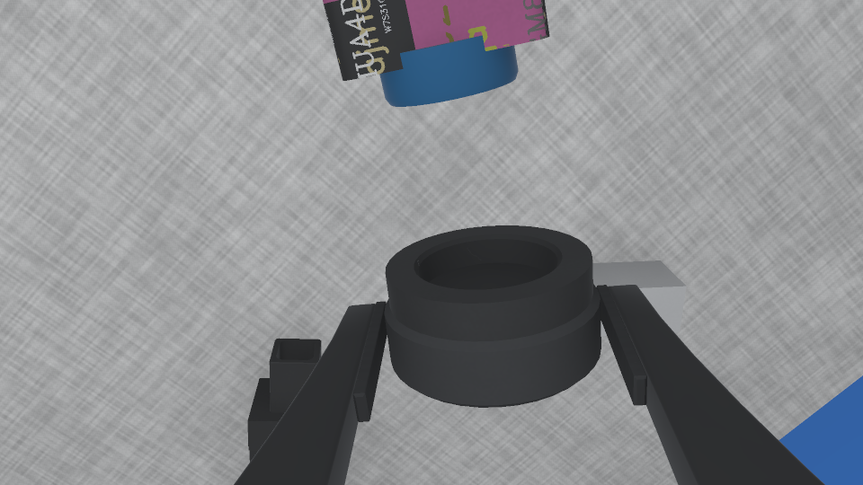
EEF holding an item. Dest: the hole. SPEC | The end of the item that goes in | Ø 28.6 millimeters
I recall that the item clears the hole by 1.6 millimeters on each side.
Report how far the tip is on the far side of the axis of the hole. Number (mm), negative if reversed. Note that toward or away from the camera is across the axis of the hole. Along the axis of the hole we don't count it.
+1.8
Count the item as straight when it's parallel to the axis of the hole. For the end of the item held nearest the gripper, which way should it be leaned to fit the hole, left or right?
right
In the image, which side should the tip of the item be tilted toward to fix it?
Left
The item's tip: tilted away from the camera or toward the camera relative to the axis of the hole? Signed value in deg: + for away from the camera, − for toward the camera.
+1
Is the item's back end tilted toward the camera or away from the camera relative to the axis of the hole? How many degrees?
toward, 1°
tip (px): (452, 90)
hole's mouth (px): (487, 259)
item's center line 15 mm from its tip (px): (438, 17)
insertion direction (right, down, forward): [0.10, 0.94, 0.34]
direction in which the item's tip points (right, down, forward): [0.21, 0.92, 0.34]
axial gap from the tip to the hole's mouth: 38.2 mm
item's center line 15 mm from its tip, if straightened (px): (445, 16)
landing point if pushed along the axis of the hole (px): (467, 257)
